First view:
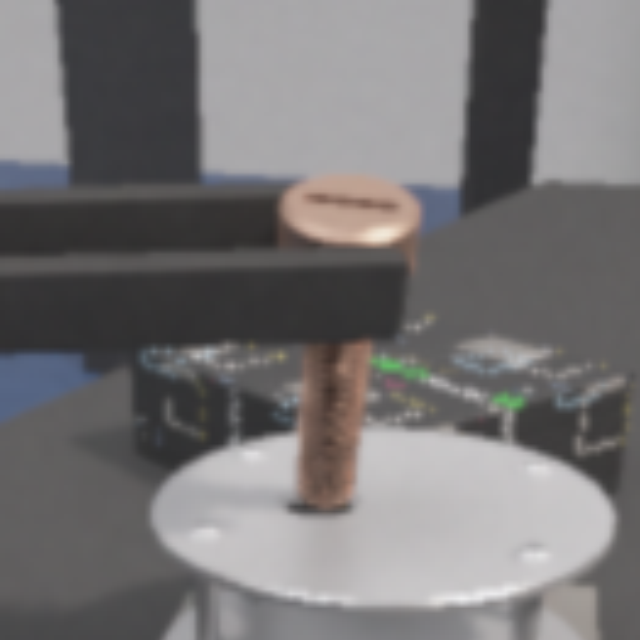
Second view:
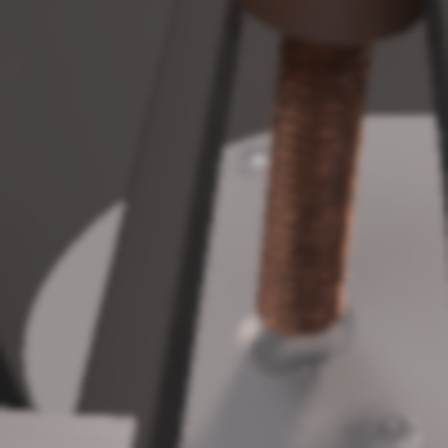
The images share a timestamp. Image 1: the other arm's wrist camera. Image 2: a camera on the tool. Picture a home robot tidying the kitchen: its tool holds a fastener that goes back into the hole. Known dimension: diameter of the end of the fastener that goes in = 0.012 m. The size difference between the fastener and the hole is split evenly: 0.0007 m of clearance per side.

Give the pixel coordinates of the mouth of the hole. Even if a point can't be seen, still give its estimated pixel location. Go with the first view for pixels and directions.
(319, 500)
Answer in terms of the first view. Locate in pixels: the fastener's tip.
(324, 488)
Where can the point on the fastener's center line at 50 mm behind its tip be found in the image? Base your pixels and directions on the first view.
(346, 251)
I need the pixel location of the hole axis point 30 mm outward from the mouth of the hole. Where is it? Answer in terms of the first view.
(321, 349)
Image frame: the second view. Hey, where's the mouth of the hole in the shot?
(296, 333)
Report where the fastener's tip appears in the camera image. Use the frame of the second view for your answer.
(297, 313)
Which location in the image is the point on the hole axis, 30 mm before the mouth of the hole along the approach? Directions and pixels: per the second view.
(245, 155)
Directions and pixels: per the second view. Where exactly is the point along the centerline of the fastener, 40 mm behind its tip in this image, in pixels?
(324, 60)
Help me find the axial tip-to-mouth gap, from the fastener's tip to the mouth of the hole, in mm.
3 mm
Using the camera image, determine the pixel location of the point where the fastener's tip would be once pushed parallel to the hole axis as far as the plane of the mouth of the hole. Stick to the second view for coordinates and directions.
(302, 328)
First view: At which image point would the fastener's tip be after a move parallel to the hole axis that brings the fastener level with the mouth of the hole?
(324, 501)
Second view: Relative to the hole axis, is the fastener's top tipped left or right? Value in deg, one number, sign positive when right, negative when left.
+16.6
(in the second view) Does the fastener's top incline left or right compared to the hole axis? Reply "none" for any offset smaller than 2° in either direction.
right
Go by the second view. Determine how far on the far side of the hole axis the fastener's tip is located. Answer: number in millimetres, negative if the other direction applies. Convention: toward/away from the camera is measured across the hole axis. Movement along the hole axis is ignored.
+1
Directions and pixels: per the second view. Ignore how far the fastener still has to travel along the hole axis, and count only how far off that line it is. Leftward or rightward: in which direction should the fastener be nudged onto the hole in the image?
Leftward
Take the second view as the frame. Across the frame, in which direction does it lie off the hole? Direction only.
right
